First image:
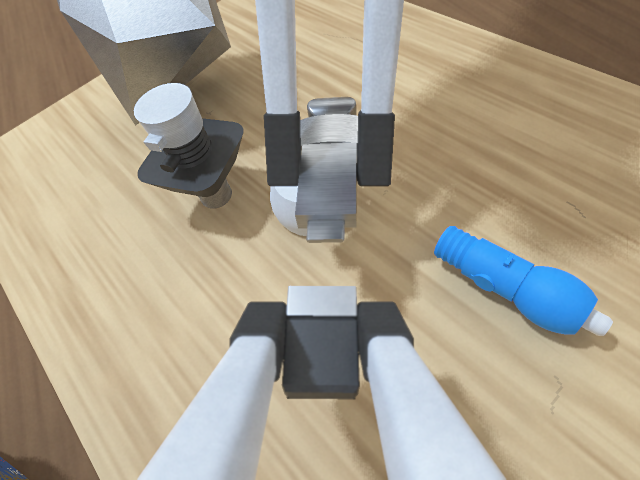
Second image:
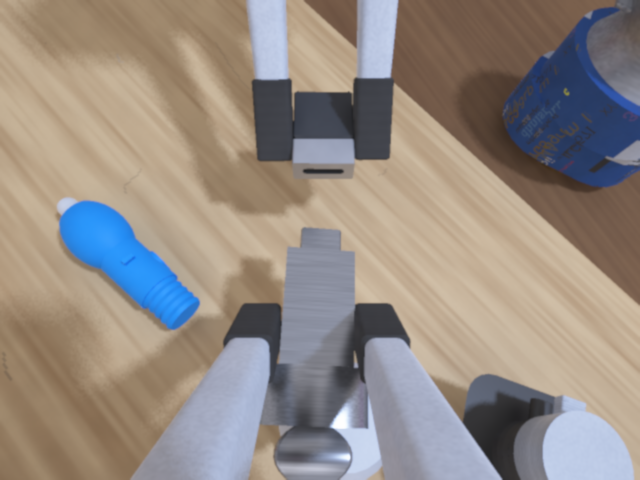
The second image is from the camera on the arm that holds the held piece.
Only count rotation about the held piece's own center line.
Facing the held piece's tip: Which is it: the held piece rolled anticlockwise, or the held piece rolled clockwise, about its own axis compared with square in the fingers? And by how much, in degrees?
anticlockwise, 5.2 degrees
